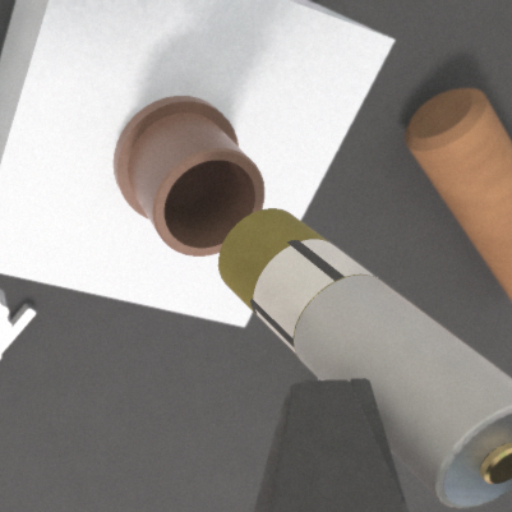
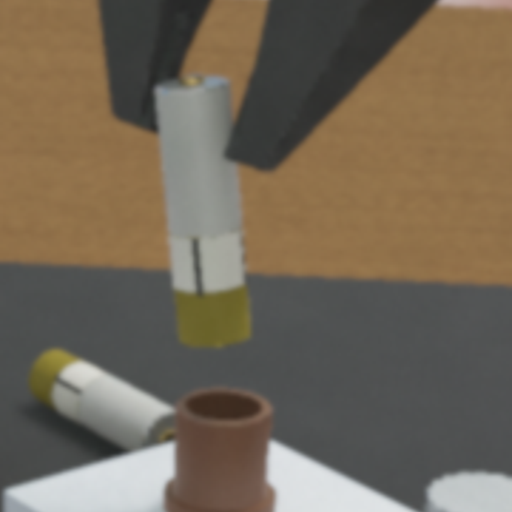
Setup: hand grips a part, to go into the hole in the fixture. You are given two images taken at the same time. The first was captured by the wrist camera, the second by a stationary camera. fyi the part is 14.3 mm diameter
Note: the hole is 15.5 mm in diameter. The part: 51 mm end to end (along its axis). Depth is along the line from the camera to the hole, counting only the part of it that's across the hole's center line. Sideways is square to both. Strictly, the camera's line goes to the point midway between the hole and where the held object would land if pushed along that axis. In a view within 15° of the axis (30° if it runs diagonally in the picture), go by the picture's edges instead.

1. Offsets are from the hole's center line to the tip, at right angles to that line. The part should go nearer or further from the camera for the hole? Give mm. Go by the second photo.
Nearer, 4.0 mm.
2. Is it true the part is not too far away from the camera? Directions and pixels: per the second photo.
No
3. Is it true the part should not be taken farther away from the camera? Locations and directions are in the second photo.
Yes
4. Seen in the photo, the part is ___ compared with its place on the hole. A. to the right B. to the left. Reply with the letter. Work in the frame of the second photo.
B
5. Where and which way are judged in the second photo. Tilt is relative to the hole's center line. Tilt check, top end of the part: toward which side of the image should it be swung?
Right
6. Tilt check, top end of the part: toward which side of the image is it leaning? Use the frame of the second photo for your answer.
Left
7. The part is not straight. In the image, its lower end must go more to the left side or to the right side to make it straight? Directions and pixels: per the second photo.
left
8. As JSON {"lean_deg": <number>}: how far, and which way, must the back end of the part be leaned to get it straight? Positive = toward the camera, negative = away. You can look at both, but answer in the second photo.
{"lean_deg": 4.4}
